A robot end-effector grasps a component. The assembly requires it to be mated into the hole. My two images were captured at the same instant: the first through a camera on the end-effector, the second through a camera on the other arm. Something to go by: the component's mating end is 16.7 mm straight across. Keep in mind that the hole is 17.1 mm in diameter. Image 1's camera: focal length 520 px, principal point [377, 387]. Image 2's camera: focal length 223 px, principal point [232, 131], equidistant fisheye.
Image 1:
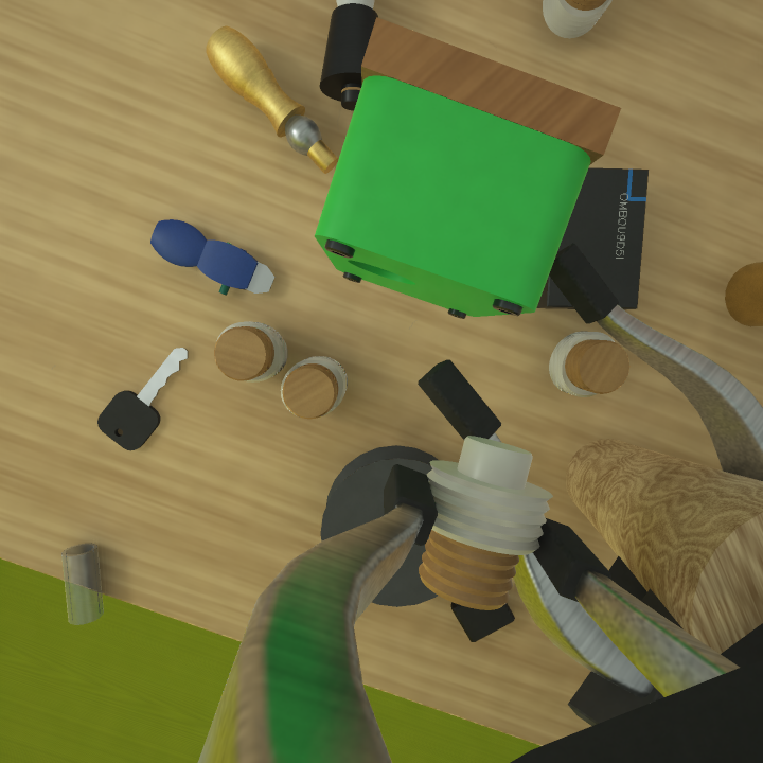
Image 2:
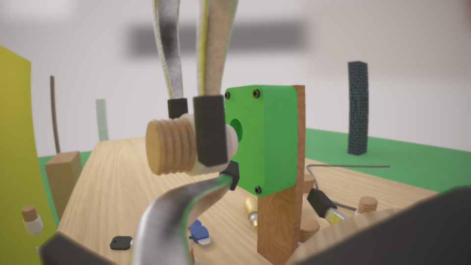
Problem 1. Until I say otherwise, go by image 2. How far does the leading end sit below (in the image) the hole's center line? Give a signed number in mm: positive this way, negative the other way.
5.5
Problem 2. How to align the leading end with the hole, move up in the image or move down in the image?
Up
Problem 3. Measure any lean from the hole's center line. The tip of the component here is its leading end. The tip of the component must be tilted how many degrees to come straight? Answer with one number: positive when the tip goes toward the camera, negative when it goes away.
+5.4°
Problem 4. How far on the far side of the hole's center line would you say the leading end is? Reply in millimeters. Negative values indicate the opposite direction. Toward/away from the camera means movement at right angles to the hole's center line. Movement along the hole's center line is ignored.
-40.4
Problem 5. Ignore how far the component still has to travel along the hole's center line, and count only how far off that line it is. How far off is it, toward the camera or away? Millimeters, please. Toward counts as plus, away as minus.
+40.4 mm
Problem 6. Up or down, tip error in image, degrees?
Down 3.2°
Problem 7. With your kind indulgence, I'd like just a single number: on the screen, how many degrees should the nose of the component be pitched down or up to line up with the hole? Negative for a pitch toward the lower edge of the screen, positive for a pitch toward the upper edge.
+3.2°
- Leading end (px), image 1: [499, 444]
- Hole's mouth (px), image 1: [381, 272]
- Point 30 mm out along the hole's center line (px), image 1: [342, 390]
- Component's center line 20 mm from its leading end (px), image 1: [478, 522]
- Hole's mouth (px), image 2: [235, 130]
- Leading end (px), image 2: [227, 141]
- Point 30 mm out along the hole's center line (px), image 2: [196, 135]
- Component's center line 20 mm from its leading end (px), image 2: [189, 144]
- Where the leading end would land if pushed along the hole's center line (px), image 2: [275, 134]
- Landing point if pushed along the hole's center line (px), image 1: [542, 327]
